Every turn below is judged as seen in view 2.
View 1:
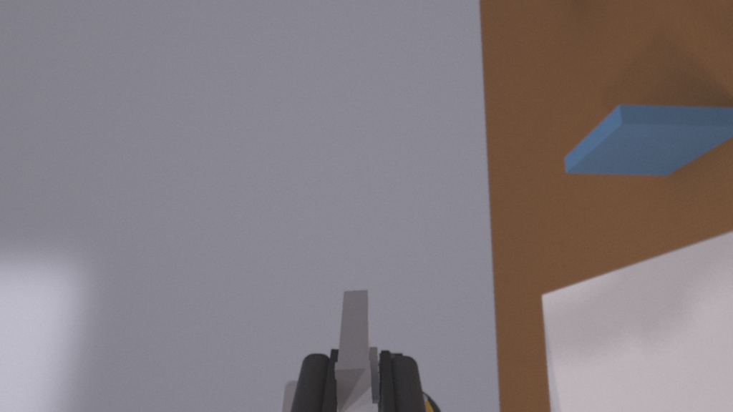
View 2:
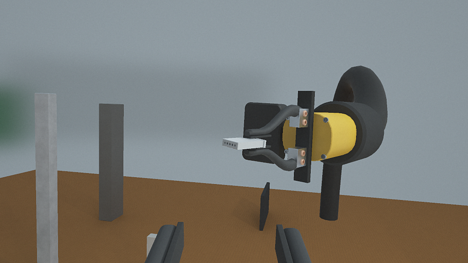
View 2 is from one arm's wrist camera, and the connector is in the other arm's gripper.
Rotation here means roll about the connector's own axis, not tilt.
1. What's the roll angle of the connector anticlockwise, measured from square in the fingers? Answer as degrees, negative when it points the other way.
-5
